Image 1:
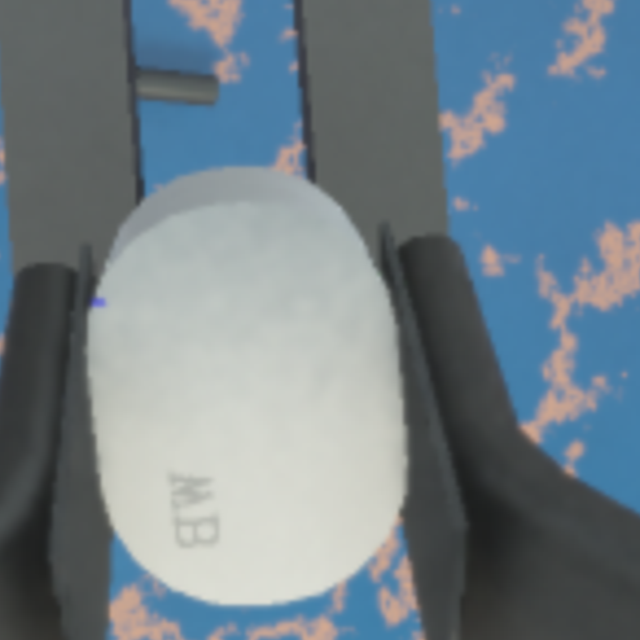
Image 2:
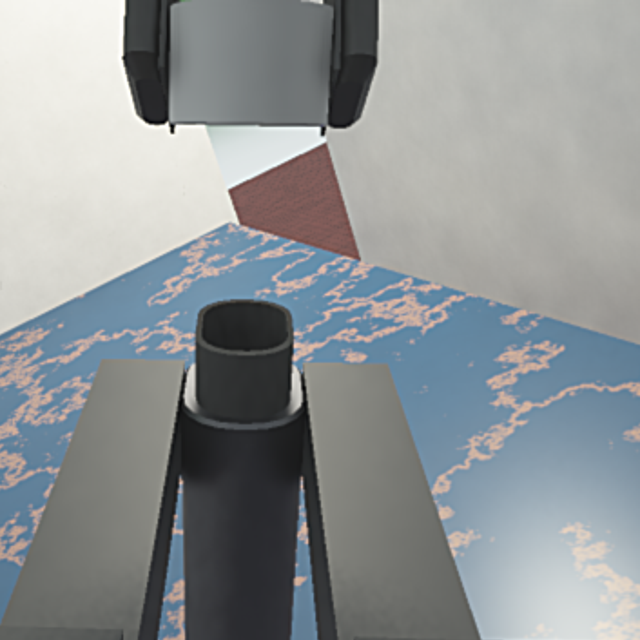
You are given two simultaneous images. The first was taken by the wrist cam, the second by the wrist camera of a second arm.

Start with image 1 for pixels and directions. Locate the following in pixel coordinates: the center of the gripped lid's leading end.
[242, 341]

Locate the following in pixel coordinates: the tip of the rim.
[238, 347]

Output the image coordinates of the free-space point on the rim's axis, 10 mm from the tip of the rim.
[240, 362]

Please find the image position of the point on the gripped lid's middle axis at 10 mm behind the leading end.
[246, 390]

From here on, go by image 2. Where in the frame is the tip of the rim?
[244, 325]

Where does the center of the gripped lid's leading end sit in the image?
[247, 125]

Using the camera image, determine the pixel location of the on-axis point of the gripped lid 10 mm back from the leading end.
[249, 40]

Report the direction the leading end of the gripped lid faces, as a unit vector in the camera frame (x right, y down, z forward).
[-0.02, 0.94, 0.33]

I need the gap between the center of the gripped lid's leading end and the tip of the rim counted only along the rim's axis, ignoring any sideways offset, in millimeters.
29 mm

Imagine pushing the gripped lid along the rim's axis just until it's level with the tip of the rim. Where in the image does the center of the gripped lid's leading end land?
[242, 337]

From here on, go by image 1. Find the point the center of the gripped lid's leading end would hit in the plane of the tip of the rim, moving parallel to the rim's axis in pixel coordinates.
[237, 301]

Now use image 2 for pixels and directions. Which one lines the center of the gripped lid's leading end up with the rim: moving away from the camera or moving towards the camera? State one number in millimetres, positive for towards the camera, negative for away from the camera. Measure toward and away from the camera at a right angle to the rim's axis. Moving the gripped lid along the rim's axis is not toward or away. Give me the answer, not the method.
-4

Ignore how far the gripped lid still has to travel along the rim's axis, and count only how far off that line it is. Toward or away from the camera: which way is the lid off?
Toward the camera

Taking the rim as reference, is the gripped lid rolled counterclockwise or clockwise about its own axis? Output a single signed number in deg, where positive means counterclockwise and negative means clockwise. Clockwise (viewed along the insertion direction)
1.5

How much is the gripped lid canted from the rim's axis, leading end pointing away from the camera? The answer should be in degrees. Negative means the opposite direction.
-10.7

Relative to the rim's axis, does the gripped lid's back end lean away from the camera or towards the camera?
away

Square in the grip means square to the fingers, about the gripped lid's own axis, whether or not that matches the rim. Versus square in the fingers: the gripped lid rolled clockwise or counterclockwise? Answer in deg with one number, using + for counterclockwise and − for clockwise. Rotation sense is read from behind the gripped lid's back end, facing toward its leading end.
1.5

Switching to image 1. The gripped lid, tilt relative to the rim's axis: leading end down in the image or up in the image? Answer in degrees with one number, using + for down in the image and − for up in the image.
-10.7

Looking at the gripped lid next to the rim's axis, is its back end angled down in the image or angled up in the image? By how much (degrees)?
down, 10.7°
